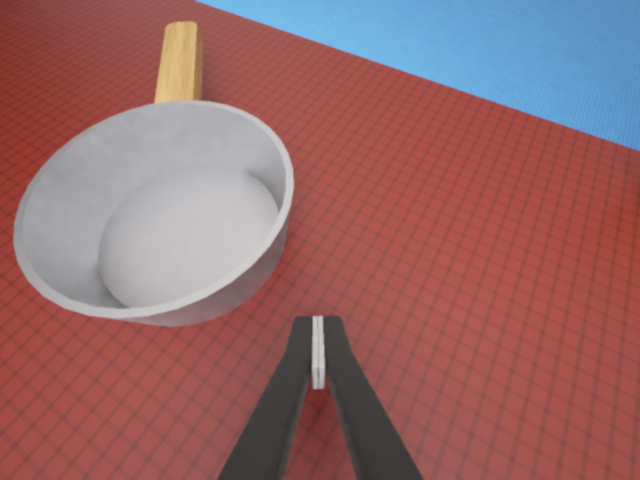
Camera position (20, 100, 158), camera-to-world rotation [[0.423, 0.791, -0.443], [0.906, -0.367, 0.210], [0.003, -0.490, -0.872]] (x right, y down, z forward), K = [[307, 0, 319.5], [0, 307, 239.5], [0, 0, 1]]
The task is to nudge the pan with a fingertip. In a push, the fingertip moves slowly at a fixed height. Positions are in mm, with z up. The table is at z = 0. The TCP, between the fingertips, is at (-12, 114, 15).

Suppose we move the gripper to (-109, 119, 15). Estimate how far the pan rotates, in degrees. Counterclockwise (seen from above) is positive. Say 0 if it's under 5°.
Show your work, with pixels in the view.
The push goes from (317, 325) to (258, 175).
In the view, it goes mostly up.
The center of mass is at (184, 207).
The push's line passes right of the center of mass.
Pushing up, right of the center of mass, turns it counterclockwise.
Answer: 33
